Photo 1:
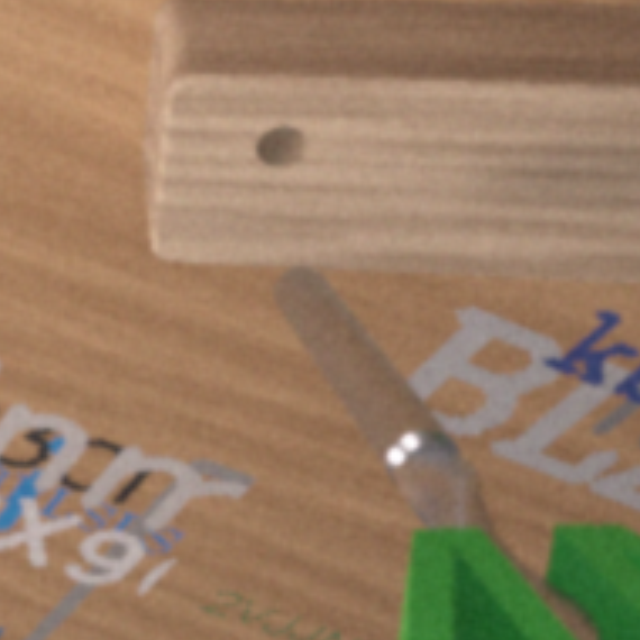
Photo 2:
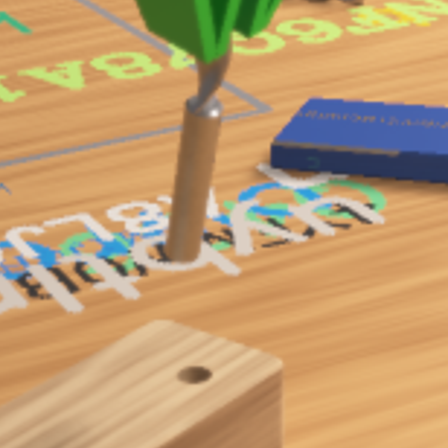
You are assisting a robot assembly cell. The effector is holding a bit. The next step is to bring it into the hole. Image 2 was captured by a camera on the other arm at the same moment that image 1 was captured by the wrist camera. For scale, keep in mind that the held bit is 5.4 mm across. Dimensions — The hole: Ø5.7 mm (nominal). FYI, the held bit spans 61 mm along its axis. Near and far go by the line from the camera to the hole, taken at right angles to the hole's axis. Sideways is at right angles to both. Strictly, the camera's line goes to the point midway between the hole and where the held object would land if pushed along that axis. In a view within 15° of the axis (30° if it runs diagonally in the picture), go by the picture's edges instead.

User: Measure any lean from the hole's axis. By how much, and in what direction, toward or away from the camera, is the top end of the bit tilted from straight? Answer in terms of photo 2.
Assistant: 16° toward the camera

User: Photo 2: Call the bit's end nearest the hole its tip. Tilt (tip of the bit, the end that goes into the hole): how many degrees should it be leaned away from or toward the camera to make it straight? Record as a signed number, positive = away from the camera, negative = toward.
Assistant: -16°

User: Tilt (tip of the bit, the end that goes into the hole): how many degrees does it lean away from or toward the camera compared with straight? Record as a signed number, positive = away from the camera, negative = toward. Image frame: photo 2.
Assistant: 16°

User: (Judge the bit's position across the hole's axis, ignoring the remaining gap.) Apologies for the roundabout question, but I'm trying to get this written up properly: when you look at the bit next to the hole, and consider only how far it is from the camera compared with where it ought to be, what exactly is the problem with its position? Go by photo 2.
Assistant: It's too far from the camera

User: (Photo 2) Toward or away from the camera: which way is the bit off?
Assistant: Away from the camera

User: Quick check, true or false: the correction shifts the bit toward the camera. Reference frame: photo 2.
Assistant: True

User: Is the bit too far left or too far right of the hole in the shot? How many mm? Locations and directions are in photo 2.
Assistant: Left, 1.3 mm

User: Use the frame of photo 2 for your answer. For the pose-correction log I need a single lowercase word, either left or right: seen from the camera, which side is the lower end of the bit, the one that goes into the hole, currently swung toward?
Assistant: left

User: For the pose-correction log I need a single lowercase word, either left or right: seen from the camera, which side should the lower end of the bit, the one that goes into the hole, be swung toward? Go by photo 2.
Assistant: right
